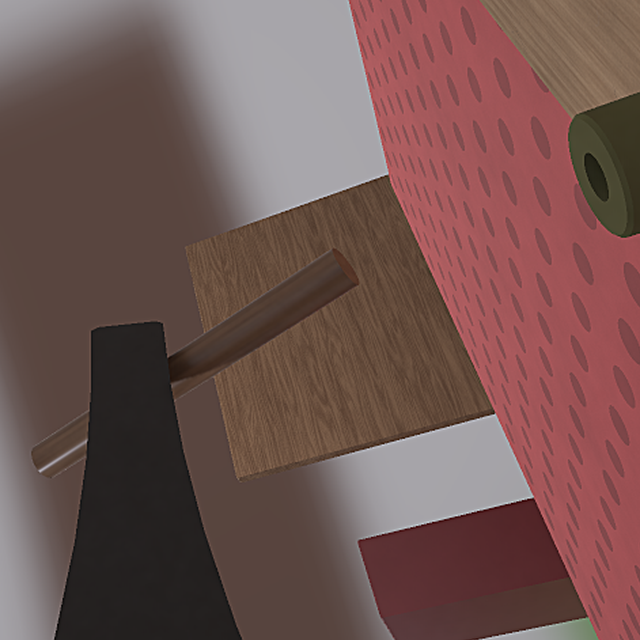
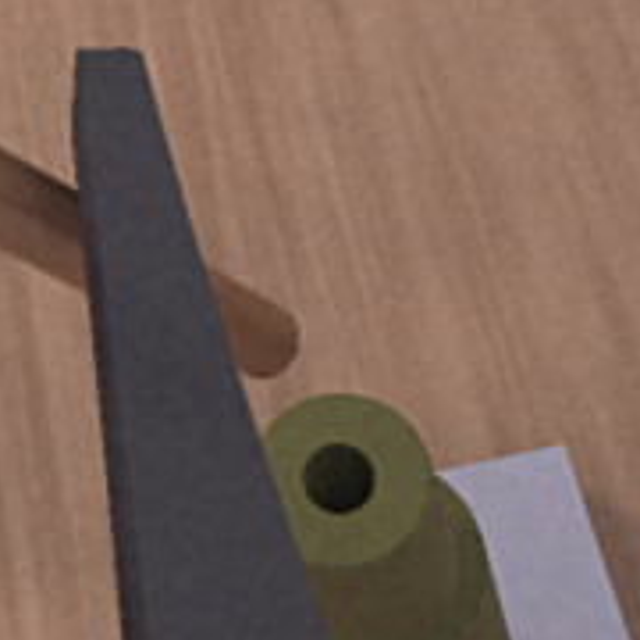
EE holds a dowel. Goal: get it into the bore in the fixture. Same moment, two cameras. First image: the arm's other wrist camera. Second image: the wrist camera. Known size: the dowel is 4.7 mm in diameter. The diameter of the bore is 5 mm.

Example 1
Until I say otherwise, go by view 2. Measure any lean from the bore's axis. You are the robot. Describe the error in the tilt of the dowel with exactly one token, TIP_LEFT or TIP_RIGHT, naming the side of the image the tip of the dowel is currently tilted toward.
TIP_RIGHT

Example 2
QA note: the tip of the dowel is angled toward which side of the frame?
Right

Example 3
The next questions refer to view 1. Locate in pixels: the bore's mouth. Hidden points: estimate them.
(596, 177)

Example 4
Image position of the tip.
(345, 266)

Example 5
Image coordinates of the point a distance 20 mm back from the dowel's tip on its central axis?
(197, 362)

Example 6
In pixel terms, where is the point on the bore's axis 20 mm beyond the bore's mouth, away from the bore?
(386, 247)

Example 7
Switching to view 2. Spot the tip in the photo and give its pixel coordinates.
(264, 340)

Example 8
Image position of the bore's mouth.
(338, 478)

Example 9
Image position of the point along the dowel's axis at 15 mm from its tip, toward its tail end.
(134, 271)

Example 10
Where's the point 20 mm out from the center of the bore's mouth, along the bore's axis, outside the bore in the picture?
(292, 366)

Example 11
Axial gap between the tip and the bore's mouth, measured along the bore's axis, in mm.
24 mm

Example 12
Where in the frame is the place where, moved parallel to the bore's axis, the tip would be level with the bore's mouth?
(324, 479)

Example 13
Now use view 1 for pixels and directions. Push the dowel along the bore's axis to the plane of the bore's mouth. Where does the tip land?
(595, 183)

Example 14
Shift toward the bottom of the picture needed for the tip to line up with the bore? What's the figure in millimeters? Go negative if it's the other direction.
-1

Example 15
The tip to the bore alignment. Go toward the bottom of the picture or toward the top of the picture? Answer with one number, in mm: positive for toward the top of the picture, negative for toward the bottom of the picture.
1
